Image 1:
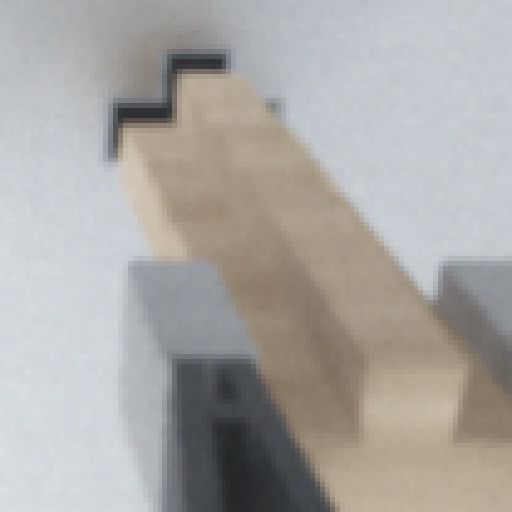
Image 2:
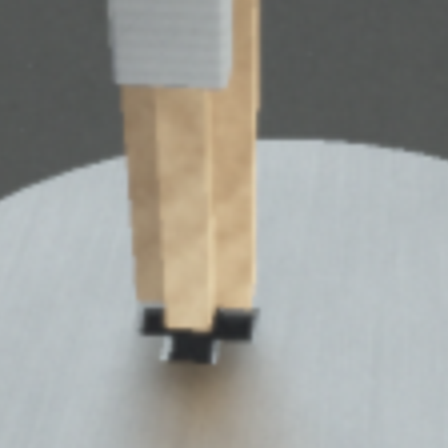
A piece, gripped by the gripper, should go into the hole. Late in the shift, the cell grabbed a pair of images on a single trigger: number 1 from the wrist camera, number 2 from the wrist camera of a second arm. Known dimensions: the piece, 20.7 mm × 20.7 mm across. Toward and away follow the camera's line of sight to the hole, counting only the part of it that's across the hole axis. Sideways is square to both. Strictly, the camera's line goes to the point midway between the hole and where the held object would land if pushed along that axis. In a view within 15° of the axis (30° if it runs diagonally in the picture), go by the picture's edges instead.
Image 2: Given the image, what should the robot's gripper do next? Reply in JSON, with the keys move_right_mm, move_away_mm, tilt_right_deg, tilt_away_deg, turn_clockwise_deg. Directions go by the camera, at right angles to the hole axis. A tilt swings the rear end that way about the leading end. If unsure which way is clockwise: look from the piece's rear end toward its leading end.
{"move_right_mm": -0.1, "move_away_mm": 0.1, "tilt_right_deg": 0, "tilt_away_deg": 0, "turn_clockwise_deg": 0}
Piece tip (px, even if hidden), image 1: (203, 152)
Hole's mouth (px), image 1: (194, 134)
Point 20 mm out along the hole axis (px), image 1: (227, 189)
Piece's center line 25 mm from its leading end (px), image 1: (249, 227)
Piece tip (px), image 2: (196, 293)
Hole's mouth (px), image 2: (196, 320)
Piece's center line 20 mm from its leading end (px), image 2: (193, 202)
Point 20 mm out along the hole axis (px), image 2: (193, 233)
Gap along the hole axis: 6.5 mm
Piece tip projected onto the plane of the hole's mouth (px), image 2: (196, 321)
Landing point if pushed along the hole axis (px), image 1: (193, 135)
